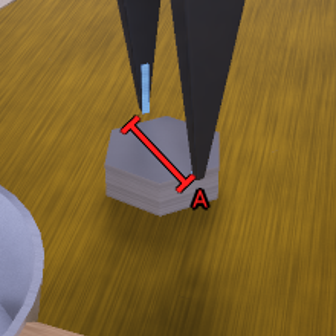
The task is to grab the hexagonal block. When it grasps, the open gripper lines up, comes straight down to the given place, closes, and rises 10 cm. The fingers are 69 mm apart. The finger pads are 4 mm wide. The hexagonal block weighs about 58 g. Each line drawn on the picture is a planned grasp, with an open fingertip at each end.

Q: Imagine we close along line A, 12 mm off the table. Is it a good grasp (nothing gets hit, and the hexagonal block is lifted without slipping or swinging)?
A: No.
